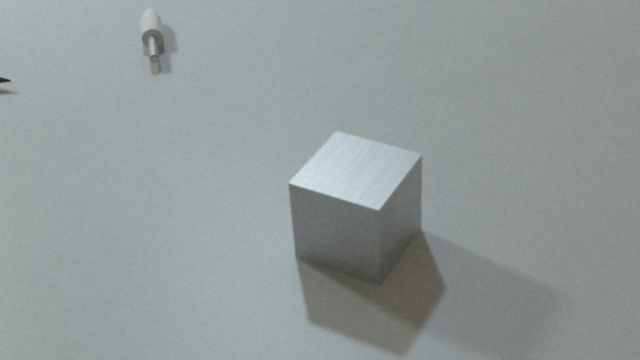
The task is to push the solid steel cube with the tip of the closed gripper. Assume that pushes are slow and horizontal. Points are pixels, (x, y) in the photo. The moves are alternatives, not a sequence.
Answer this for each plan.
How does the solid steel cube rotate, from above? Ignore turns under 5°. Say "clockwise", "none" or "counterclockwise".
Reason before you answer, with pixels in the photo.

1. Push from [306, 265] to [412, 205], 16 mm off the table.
Center of mass: [357, 206]
Looking along the push, its line passes 12 mm right of the center of mass.
Pushing on the right turns it counterclockwise.
Answer: counterclockwise

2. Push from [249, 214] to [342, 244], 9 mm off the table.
Center of mass: [357, 206]
Looking along the push, its line passes 12 mm right of the center of mass.
Pushing on the right turns it counterclockwise.
Answer: counterclockwise

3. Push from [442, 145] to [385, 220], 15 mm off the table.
Center of mass: [357, 206]
Looking along the push, its line passes 11 mm left of the center of mass.
Pushing on the left turns it clockwise.
Answer: clockwise

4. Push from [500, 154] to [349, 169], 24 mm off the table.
Center of mass: [357, 206]
Looking along the push, its line passes 6 mm right of the center of mass.
Pushing on the right turns it counterclockwise.
Answer: counterclockwise

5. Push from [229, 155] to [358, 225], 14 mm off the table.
Center of mass: [357, 206]
Looking along the push, its line passes 6 mm right of the center of mass.
Pushing on the right turns it counterclockwise.
Answer: counterclockwise
